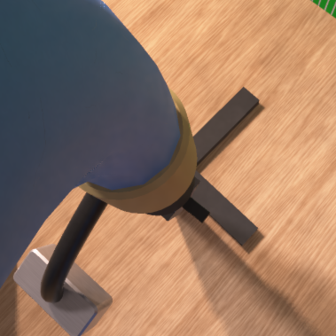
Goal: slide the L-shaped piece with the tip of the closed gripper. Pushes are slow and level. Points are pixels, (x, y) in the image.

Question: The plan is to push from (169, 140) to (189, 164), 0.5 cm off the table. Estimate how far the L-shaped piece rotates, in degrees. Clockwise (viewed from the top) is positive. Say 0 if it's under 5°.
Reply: -11
